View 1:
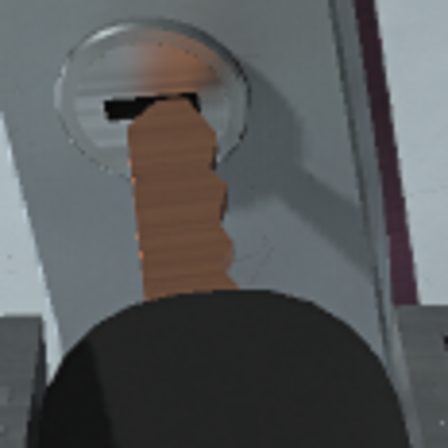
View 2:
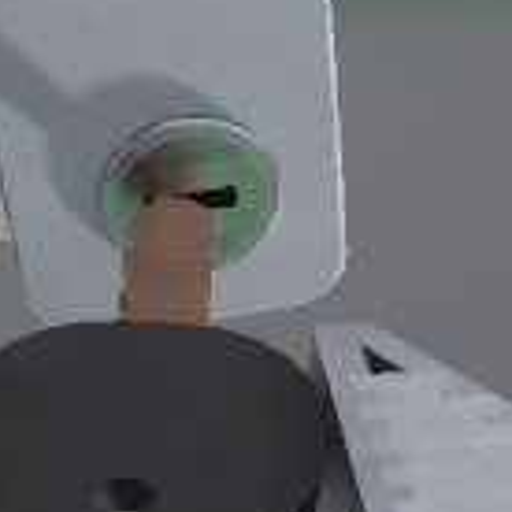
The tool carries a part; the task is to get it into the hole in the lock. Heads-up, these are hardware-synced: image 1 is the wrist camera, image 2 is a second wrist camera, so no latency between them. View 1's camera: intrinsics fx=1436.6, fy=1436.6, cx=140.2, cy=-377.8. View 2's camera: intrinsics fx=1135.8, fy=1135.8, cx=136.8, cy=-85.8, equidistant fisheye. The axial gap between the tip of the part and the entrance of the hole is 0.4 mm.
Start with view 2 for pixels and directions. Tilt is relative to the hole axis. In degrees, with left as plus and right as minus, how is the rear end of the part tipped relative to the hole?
+9°
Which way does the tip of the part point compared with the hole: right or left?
Right
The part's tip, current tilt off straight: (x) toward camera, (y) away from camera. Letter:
y
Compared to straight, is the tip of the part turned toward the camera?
No
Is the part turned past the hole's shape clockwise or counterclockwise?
clockwise
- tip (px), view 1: (171, 108)
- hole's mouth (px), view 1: (152, 106)
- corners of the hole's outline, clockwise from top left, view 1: (102, 99), (197, 91), (201, 113), (107, 121)
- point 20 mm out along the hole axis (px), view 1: (131, 267)
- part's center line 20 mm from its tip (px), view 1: (196, 278)
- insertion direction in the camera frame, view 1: [0.09, -0.36, 0.93]
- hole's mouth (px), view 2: (191, 202)
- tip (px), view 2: (172, 207)
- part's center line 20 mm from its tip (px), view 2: (155, 318)
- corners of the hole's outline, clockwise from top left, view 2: (144, 199), (235, 184), (237, 205), (147, 220)
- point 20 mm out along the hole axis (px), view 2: (219, 321)
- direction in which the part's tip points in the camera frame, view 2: [0.10, -0.24, 0.97]
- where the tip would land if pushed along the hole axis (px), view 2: (172, 205)
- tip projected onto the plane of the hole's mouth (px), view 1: (172, 105)
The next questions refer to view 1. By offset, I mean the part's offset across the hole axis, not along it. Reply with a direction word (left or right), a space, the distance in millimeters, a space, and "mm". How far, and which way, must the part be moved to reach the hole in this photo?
left 2 mm
